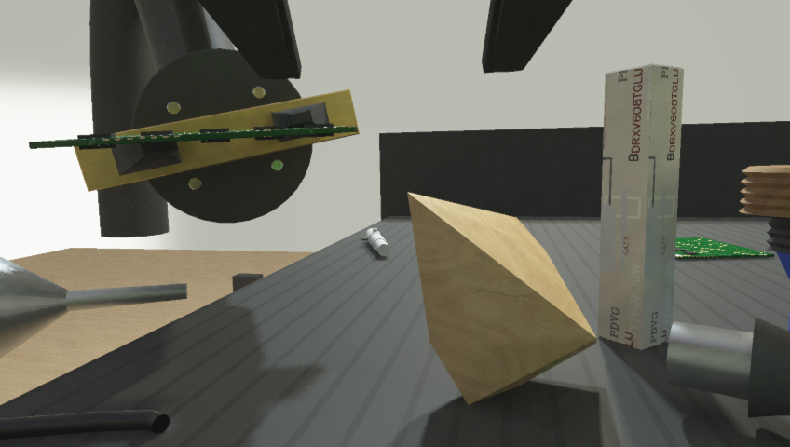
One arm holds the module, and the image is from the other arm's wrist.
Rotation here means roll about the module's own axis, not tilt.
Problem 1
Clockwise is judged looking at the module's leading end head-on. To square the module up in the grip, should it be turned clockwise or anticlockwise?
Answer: Anticlockwise
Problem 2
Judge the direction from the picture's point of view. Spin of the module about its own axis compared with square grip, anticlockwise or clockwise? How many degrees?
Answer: Clockwise, 9 degrees
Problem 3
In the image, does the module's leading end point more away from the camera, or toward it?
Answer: Toward
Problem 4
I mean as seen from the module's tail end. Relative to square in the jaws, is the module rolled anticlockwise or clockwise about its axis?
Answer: Anticlockwise
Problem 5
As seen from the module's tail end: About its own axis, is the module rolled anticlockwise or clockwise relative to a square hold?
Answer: Anticlockwise
